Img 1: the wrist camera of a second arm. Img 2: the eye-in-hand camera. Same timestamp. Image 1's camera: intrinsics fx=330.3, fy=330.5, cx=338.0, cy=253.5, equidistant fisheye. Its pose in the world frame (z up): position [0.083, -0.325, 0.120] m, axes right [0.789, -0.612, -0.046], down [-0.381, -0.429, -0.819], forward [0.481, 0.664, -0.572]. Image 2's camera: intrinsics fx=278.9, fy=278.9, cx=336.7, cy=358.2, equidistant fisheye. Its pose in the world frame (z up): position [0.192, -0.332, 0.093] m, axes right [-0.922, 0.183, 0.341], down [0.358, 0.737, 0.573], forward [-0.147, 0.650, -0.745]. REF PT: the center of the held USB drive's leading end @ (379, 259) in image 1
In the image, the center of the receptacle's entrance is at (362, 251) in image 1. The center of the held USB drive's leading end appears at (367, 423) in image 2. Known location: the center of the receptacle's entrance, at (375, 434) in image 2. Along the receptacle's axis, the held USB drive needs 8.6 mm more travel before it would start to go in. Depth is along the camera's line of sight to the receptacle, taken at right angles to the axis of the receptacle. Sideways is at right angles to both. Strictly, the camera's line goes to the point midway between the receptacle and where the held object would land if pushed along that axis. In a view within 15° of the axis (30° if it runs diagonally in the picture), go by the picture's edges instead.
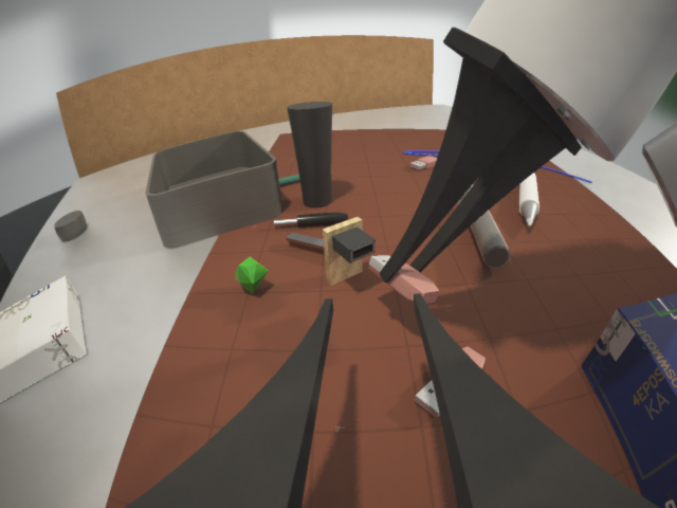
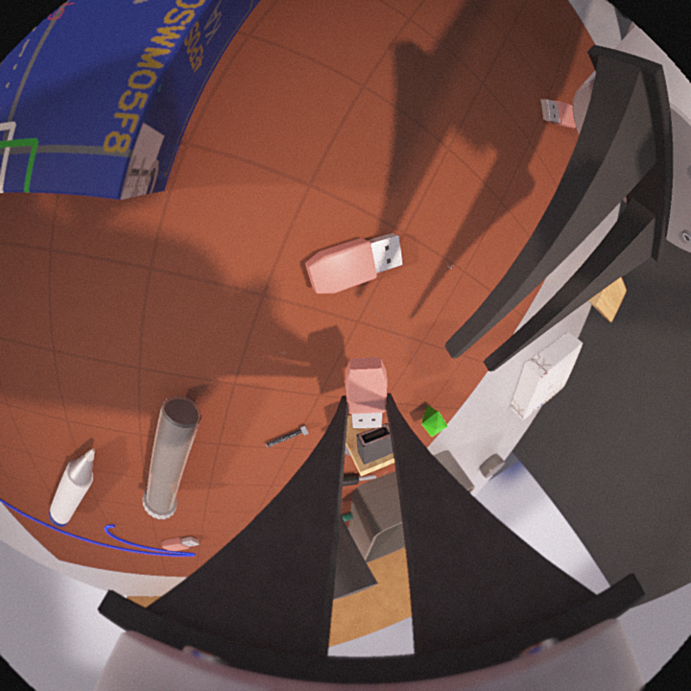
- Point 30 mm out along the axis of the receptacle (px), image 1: (403, 283)
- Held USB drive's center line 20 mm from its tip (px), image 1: (406, 280)
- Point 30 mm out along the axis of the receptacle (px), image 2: (375, 389)
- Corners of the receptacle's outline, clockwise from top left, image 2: (360, 435), (385, 426), (390, 433), (365, 443)
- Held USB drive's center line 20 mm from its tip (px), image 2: (366, 392)
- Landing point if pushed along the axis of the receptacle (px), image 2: (367, 435)
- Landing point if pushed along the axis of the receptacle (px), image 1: (368, 251)
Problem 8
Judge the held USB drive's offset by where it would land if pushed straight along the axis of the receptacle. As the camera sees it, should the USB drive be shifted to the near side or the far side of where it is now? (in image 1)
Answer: the near side
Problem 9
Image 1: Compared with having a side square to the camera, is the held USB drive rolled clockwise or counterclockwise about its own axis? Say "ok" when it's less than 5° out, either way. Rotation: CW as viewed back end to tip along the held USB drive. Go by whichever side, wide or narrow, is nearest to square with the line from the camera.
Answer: Counterclockwise
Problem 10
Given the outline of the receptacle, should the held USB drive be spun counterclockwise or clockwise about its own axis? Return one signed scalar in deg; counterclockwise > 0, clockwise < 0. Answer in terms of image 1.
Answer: 22
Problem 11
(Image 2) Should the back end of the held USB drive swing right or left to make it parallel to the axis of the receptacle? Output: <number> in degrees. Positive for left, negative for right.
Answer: 1
